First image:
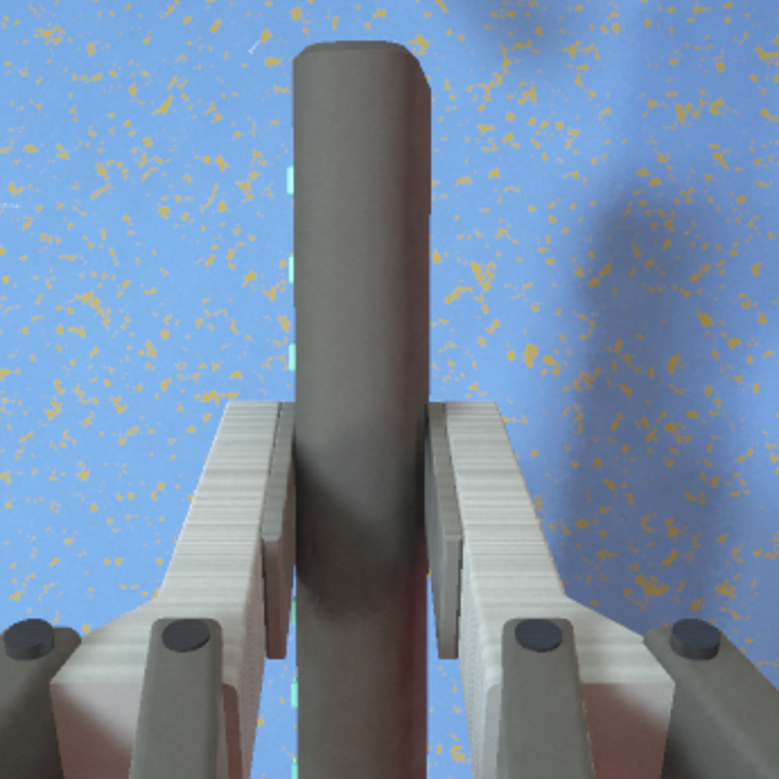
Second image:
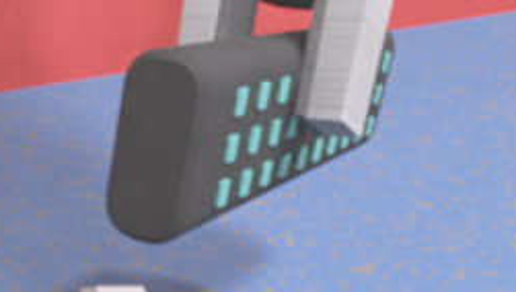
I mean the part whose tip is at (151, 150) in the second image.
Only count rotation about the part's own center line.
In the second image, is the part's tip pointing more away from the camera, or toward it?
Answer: Toward

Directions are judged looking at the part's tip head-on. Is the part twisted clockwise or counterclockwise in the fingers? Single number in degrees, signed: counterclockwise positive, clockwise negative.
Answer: -8.3

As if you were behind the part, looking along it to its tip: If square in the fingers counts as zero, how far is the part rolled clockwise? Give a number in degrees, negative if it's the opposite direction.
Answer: -8.3

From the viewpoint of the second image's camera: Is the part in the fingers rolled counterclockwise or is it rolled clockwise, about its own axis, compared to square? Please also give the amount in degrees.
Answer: 8.3 degrees clockwise

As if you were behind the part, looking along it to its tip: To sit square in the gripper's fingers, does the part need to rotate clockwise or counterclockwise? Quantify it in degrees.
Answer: 8.3 degrees clockwise
